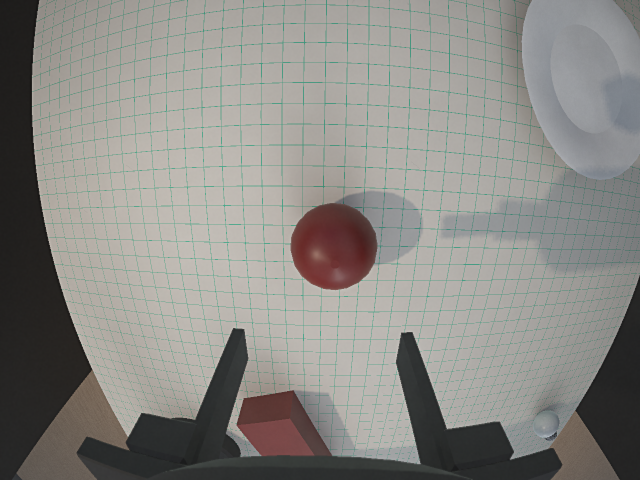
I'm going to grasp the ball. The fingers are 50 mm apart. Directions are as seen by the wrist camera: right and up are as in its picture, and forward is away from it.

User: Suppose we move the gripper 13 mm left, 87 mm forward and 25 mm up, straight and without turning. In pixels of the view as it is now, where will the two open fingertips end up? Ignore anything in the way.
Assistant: (256, 256) and (341, 258)

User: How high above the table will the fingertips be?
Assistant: 11 mm

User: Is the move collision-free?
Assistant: No

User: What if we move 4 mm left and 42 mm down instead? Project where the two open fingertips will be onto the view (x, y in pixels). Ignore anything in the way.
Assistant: (244, 445) and (379, 450)

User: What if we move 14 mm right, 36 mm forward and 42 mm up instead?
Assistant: (296, 221) and (412, 224)

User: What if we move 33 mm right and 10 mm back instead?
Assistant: (349, 356) and (499, 348)

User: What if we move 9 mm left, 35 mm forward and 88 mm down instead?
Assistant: (256, 473) and (351, 477)

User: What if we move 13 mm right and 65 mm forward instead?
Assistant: (297, 305) and (392, 306)

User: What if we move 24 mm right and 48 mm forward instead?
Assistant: (319, 312) and (422, 312)

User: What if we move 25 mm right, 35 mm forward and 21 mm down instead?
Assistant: (322, 364) and (430, 362)
